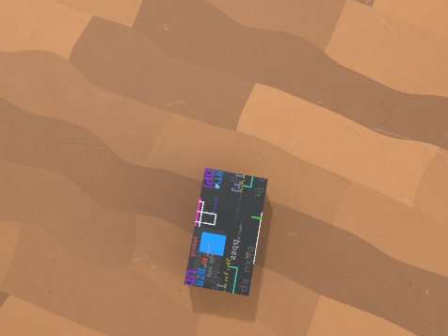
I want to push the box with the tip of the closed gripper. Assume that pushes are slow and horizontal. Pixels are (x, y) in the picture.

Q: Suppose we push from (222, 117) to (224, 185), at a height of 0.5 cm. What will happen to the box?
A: It slides along with almost no turn.
